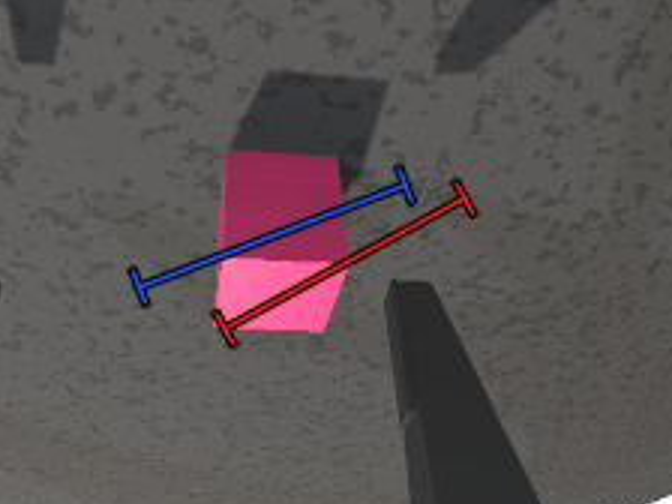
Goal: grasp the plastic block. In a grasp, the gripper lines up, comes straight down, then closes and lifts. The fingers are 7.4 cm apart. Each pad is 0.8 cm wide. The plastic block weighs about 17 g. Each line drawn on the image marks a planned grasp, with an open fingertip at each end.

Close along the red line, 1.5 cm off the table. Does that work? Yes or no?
No
